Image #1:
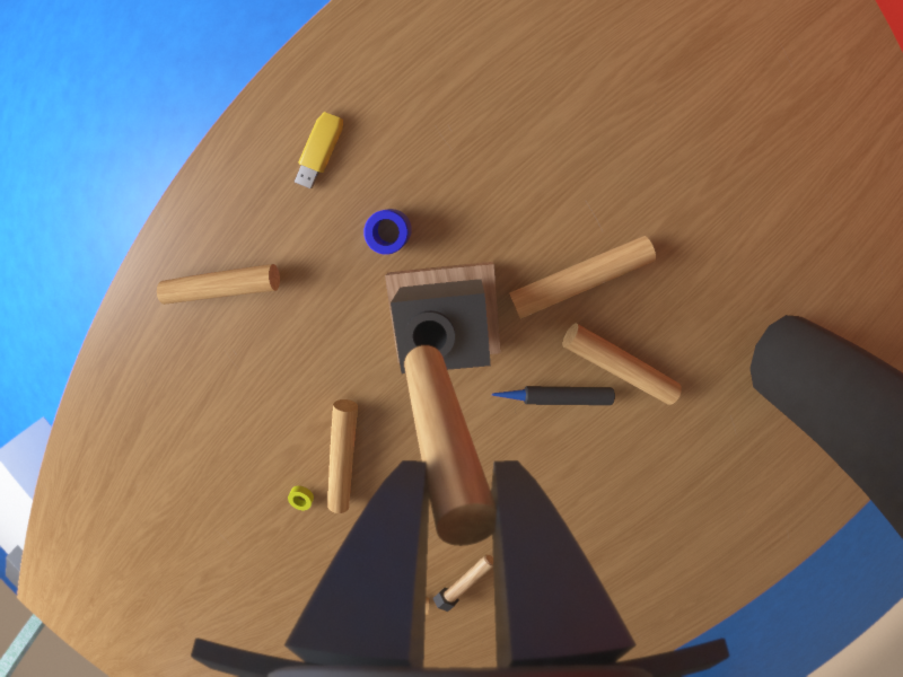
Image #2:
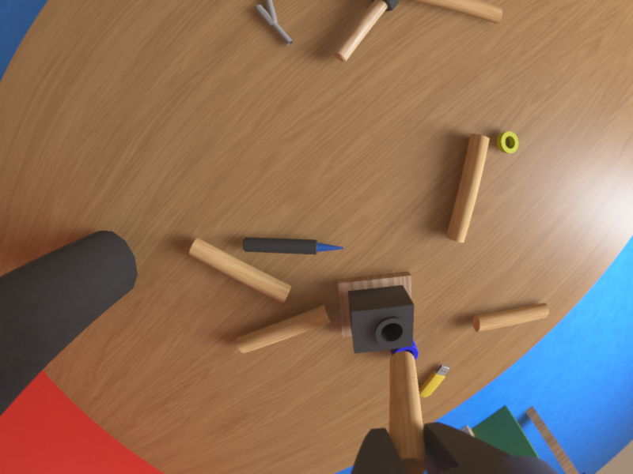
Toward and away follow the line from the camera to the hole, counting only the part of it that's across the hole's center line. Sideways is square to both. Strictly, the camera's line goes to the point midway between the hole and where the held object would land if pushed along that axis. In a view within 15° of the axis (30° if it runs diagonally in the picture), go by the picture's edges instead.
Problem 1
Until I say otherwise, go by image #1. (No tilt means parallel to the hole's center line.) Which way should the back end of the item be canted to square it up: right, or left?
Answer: It should be canted left.
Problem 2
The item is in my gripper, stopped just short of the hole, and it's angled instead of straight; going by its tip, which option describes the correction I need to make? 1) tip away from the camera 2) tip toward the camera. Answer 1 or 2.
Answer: 1
